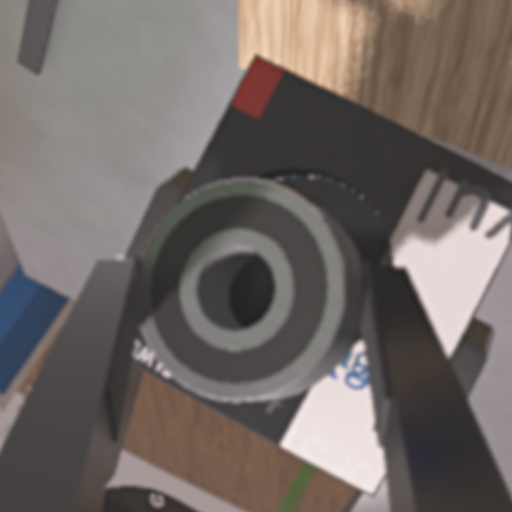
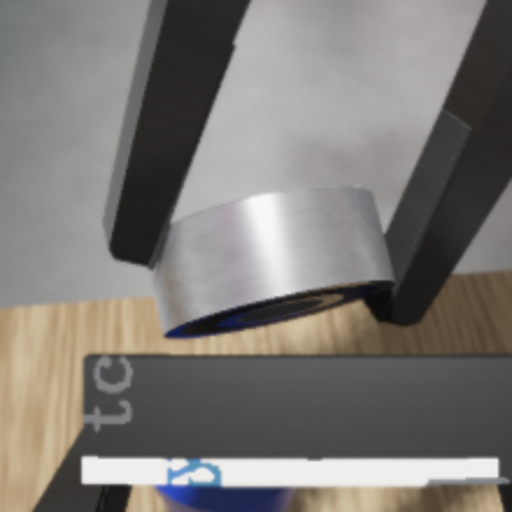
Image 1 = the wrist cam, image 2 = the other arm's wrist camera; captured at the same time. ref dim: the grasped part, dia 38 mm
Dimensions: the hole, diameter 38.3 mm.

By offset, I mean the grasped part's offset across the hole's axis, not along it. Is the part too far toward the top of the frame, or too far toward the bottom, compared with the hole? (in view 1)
Too far toward the bottom
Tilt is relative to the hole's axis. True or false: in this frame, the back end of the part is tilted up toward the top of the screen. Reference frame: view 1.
True
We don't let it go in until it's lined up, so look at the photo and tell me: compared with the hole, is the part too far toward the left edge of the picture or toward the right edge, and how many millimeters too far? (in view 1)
Toward the left edge, 4.5 mm
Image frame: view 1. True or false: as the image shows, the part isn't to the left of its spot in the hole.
False
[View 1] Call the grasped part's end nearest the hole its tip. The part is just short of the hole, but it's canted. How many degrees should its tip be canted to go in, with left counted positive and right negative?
+11°
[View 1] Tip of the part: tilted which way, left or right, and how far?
11° to the right
